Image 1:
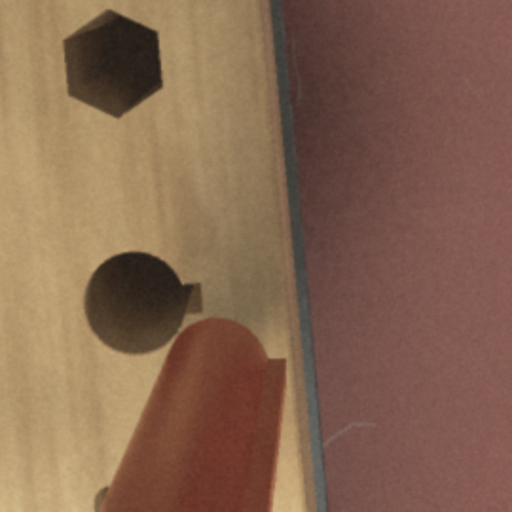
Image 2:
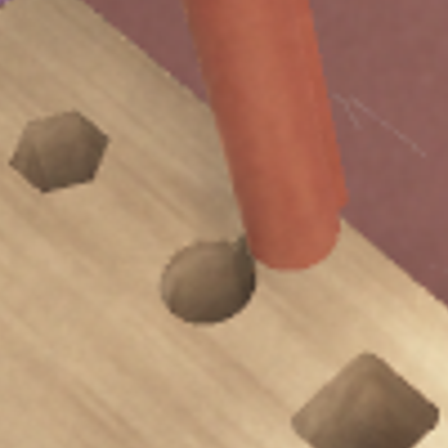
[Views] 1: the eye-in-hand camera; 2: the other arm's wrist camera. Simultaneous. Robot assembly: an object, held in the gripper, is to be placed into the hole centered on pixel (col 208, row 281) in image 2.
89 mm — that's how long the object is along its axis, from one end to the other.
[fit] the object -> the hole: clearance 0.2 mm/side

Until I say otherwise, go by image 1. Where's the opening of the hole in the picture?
(134, 302)

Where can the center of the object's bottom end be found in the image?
(217, 369)

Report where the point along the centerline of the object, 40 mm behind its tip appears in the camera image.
(177, 507)

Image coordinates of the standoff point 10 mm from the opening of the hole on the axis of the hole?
(123, 325)

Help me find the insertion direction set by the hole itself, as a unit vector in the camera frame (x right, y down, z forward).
[0.08, 0.01, 1.00]

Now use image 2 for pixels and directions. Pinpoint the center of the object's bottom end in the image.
(293, 230)

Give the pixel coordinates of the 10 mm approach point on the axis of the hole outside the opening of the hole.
(198, 240)

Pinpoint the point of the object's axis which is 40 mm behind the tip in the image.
(248, 44)

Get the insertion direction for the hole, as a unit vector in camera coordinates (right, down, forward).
[-0.05, 0.58, 0.81]

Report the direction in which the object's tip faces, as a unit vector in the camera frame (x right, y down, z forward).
[-0.02, 0.58, 0.82]

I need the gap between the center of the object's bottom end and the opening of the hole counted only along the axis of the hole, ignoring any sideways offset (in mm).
7.5 mm

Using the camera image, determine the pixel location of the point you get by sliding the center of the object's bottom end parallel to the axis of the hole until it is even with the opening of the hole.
(298, 261)

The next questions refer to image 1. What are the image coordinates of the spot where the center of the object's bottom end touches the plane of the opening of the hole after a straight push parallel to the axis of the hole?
(221, 350)

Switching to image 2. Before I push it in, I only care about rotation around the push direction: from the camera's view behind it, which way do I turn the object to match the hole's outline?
Counterclockwise

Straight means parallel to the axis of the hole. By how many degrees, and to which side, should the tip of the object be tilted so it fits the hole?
2° to the left

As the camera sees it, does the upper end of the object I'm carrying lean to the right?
No

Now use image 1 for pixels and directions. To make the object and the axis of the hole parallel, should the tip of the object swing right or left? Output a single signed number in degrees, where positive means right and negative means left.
-2
